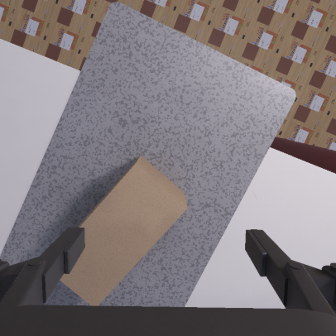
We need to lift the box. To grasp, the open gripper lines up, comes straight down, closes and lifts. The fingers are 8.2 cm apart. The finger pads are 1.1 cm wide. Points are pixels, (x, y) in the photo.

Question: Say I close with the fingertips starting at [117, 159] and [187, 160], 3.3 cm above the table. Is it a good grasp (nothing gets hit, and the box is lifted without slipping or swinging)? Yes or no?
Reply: No
